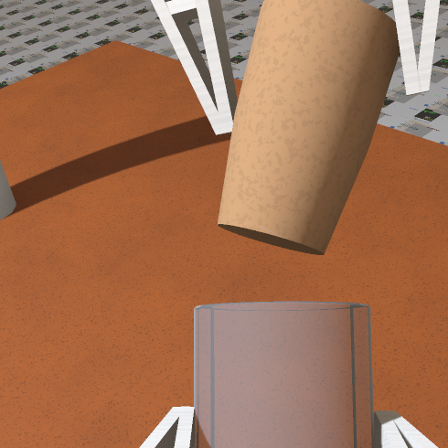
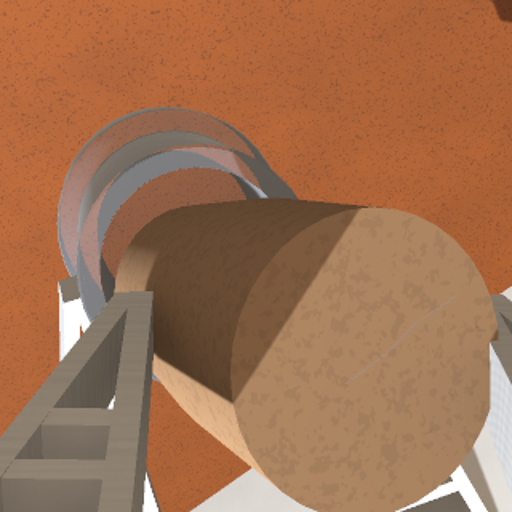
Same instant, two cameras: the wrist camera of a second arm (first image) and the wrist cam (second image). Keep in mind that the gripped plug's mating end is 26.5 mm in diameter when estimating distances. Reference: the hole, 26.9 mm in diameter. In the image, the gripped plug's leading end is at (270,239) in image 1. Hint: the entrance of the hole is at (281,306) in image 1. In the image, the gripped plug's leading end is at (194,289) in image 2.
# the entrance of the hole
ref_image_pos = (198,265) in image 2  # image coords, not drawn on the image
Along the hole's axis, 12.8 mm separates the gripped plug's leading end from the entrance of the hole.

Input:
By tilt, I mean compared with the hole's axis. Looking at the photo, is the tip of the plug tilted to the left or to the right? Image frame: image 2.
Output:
To the left.

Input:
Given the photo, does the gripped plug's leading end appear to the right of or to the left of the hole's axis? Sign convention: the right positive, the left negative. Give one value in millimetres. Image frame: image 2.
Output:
-1.7

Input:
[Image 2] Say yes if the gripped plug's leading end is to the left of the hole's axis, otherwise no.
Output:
Yes

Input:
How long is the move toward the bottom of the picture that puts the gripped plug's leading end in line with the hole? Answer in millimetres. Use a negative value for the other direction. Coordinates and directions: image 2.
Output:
-1.0

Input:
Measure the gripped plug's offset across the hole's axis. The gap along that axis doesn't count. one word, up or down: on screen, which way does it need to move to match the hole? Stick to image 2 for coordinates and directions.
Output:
up

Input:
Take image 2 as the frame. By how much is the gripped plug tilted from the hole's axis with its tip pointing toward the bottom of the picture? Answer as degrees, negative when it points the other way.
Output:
+1
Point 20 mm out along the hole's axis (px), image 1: (279,203)
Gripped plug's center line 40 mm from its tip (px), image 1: (326,41)
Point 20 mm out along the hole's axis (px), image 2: (213,291)
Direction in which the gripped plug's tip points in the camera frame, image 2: [-0.35, 0.04, 0.94]
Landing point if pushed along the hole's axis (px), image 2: (185,273)
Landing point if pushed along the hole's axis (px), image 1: (271,306)
